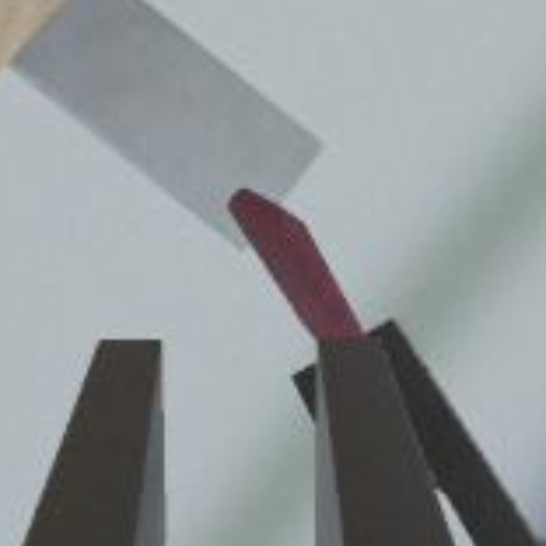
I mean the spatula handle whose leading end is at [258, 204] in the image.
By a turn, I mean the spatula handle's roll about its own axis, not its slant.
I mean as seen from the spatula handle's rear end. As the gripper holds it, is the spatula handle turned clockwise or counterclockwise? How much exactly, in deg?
clockwise, 30°

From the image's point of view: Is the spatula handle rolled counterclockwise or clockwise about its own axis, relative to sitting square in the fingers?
counterclockwise

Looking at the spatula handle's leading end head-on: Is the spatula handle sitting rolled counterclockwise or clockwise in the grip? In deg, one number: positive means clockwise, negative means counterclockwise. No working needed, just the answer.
-30

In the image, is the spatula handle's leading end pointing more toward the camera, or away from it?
toward

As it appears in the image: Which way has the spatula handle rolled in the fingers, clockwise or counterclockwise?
counterclockwise
